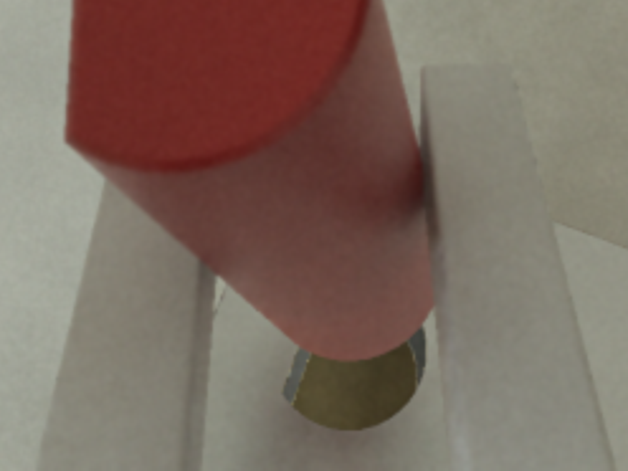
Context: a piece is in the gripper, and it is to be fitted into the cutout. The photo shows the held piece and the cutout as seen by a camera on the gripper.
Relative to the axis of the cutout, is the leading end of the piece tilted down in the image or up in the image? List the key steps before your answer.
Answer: Leading end at (349, 261)
50 mm back along its center line: (281, 148)
If it were straight, that would be at (354, 110)
The difference has a component of 36.9 px down in the image
At about 12.93 px/mm, that's 36.9 / 12.93 = 2.9 mm
Its back end leans asin(2.9 / 50) = 3° that way, so its leading end points up in the image
Answer: Up
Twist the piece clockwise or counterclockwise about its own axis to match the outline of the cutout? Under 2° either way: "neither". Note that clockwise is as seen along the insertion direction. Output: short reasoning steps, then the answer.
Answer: Across its leading end, its midline runs from (280, 264) to (418, 259)
Matched to the cutout, that would run from (285, 238) to (414, 286)
So it's rolled about 22° counterclockwise
Answer: Clockwise
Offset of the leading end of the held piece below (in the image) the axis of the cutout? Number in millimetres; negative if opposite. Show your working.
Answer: Leading end at (349, 261), cutout at (347, 346)
Gap along the axis ≈ 40.9 mm
Pushed straight in, it lands at (346, 333)
Its miss has a component of 13.2 px up in the image
Scale that way ≈ 7.96 px/mm
Offset = 13.2 / 7.96 = 1.7 mm
Answer: -1.7
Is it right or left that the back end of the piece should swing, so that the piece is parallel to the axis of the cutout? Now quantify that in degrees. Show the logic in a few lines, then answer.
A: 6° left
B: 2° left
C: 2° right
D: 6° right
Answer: Leading end at (349, 261)
50 mm back along its center line: (281, 148)
If it were straight, that would be at (354, 110)
The difference has a component of 73.7 px left
At about 13.34 px/mm, that's 73.7 / 13.34 = 5.5 mm
Its back end leans asin(5.5 / 50) = 6° that way, so its leading end points right
Answer: D
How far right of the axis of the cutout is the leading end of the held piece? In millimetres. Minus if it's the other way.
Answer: -0.2
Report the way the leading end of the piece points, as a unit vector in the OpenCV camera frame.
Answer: [0.12, 0.42, 0.90]
